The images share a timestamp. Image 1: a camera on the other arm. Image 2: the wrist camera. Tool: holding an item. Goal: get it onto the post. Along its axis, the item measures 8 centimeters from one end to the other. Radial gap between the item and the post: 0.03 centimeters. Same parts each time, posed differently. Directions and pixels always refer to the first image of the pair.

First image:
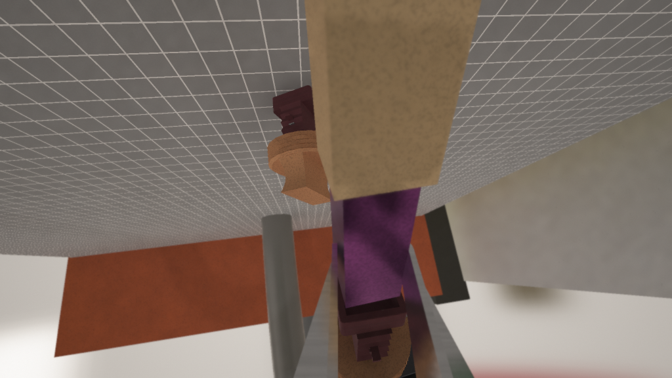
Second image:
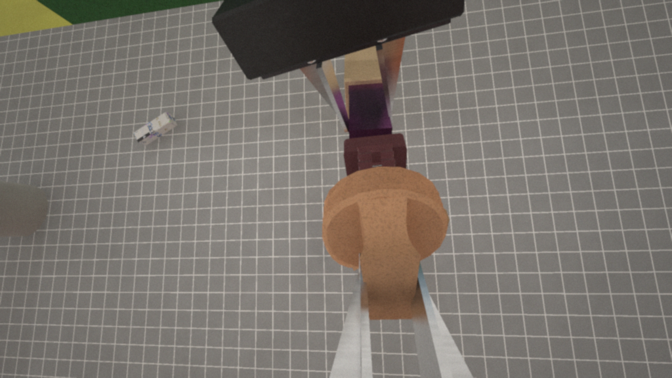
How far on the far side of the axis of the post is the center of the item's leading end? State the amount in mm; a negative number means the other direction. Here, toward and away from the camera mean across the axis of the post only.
2.0
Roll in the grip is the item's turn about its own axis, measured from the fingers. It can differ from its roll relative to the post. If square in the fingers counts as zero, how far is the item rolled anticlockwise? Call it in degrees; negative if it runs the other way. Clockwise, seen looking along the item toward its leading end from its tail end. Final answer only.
6
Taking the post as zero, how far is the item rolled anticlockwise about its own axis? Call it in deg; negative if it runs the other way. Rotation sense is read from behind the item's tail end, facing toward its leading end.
3
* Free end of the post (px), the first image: (364, 278)

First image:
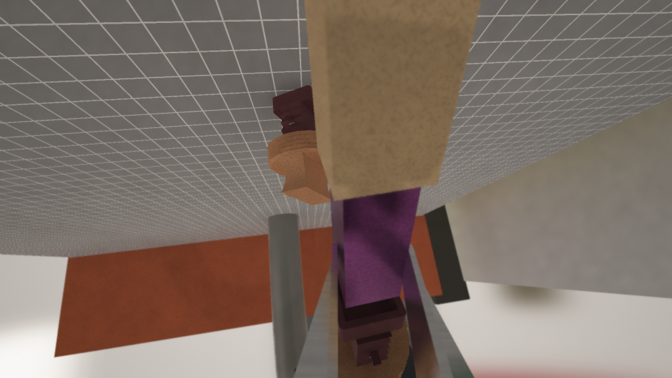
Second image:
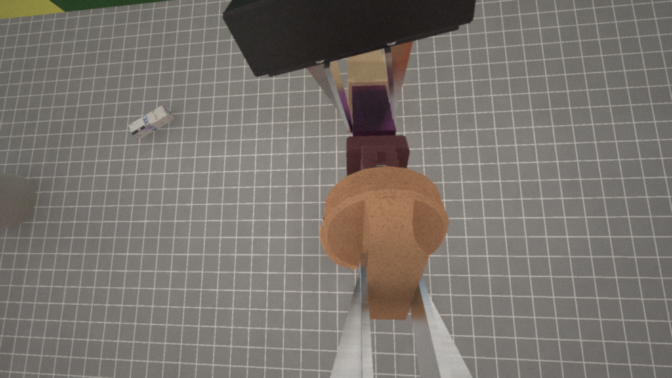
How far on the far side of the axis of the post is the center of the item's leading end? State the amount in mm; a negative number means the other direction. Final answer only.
0.0
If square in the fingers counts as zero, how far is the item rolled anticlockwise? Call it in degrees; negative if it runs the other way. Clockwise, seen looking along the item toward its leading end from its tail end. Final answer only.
0
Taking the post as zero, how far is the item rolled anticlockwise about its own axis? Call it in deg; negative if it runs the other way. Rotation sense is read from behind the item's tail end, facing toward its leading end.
0
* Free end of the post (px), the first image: (364, 278)

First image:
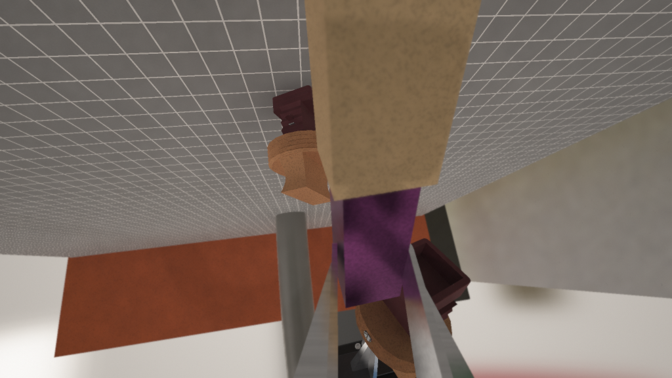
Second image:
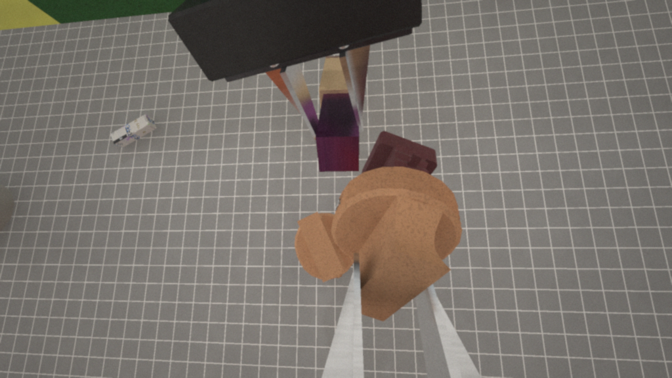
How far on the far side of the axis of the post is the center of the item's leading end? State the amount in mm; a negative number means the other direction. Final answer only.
19.0
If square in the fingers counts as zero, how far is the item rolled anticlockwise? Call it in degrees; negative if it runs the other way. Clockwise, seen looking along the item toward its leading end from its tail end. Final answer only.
-19
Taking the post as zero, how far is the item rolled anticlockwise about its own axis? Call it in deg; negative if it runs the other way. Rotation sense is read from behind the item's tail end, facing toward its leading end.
-19
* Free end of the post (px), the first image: (364, 278)
